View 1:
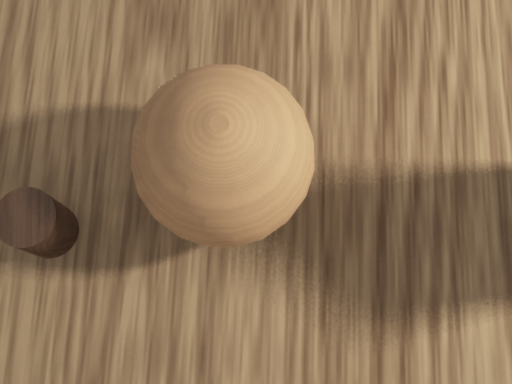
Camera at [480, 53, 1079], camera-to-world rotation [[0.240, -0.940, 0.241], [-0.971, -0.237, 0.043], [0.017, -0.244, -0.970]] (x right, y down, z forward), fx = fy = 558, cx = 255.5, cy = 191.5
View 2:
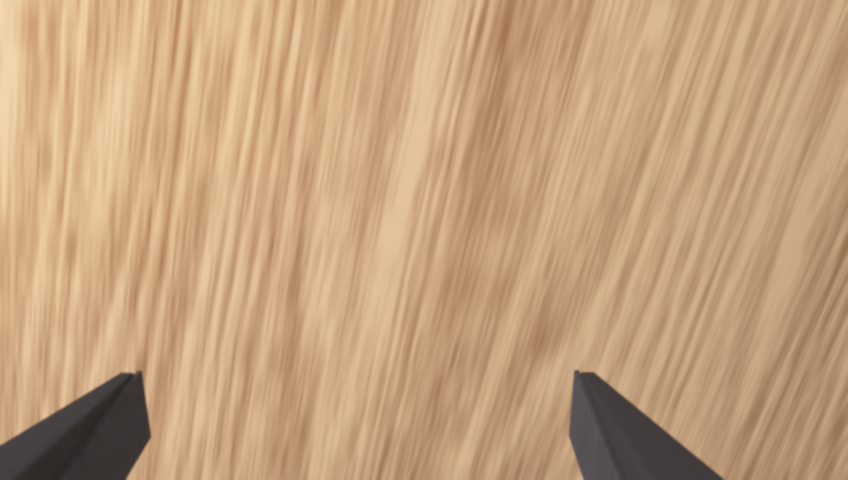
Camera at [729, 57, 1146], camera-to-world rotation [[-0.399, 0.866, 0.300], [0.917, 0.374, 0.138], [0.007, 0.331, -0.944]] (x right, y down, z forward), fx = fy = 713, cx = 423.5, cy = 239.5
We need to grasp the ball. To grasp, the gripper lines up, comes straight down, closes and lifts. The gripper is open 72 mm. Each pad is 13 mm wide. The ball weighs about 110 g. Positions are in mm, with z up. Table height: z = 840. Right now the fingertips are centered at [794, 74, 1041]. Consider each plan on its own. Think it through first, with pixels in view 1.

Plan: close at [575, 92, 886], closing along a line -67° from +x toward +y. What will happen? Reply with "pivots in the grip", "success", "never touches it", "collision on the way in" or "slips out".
Open fingertips: [112, 70] and [300, 43]
Their height above the table: 46 mm
Way in: clear.
The fingers overlap it by 6 mm from their tips.
They meet a corner or a slope.
That's too steep for friction to hold.
Answer: slips out

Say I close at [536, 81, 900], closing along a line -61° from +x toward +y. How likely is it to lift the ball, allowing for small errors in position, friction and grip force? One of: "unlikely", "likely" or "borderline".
Open fingertips: [102, 170] and [310, 119]
Their height above the table: 60 mm
Way in: clear.
The fingers overlap it by 9 mm from their tips.
They meet a corner or a slope.
That's too steep for friction to hold.
Answer: unlikely
